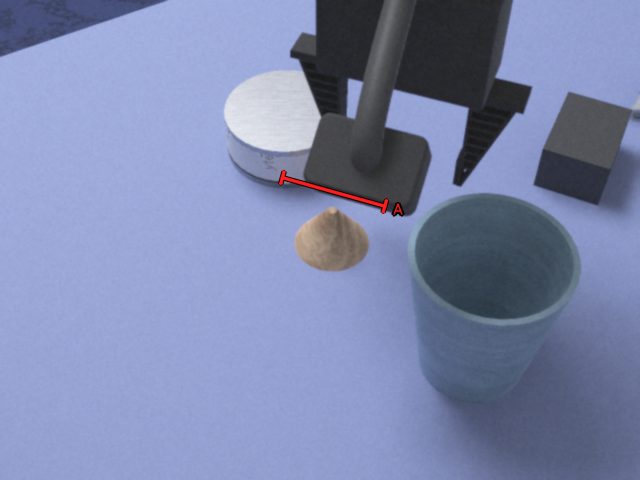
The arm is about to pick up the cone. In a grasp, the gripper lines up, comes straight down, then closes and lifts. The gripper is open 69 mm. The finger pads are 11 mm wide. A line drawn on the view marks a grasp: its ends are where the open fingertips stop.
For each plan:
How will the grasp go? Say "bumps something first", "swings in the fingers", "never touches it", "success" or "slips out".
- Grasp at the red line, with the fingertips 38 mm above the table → never touches it
